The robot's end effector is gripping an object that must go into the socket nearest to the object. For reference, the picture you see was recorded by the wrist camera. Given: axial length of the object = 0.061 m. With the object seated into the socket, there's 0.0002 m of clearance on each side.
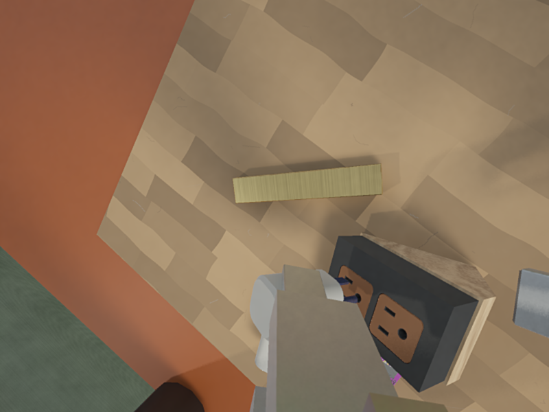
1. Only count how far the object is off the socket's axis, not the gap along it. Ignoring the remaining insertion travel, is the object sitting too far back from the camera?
No.
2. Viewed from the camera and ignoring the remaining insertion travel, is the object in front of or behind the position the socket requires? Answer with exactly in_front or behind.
in_front
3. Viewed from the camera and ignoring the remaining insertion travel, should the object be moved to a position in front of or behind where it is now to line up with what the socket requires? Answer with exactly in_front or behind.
behind
